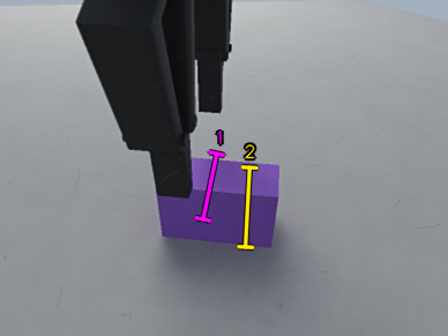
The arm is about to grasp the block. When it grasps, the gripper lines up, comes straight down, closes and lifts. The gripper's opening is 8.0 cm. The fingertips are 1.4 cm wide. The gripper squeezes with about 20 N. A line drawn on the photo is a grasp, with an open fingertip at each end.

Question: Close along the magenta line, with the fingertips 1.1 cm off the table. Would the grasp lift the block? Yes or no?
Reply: No
